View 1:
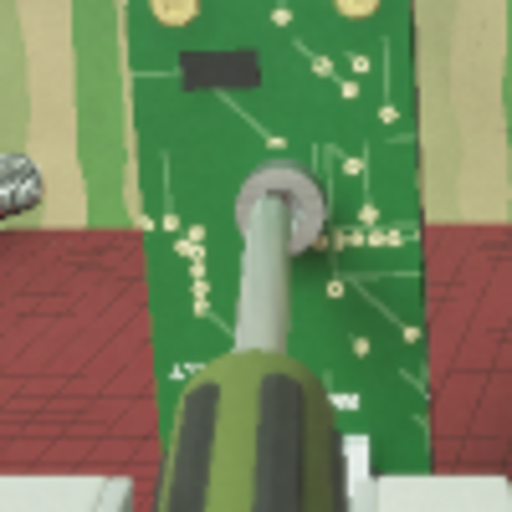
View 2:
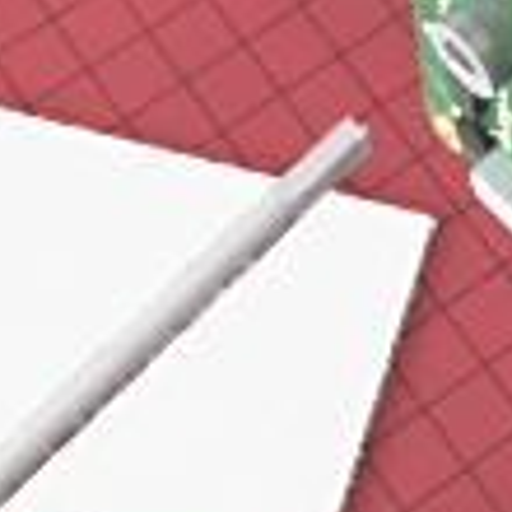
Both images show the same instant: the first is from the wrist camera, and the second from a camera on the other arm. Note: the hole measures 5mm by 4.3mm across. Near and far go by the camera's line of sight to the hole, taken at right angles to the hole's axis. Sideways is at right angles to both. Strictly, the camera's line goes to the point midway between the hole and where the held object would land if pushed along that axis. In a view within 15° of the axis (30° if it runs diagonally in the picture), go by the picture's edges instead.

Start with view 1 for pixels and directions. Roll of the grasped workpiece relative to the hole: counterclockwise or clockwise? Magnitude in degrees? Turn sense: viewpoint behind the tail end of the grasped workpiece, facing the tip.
Can't tell exactly from this view: probably between 17° clockwise and 13° counterclockwise. I'd look again from closer, or from another side.
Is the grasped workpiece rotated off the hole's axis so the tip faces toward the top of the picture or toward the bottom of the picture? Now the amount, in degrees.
Up, 1°
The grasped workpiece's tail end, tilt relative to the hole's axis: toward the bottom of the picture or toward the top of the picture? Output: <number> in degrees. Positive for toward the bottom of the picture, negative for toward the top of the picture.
+1
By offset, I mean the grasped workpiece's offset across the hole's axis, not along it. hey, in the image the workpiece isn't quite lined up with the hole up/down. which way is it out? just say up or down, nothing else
up
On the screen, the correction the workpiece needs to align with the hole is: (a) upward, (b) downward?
(b) downward
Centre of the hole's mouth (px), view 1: [280, 212]
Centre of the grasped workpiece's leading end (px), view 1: [270, 214]
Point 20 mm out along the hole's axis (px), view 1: [268, 254]
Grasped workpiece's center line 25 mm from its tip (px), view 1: [265, 275]
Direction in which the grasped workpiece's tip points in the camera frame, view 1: [-0.05, -0.34, 0.94]
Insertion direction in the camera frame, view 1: [0.00, -0.33, 0.94]
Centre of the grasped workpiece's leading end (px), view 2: [361, 131]
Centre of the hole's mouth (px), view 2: [460, 60]
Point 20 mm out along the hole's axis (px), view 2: [306, 194]
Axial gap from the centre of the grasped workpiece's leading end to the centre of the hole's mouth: 1.27 cm
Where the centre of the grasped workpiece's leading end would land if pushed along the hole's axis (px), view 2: [458, 47]
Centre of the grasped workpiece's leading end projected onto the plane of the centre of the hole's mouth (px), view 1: [277, 189]
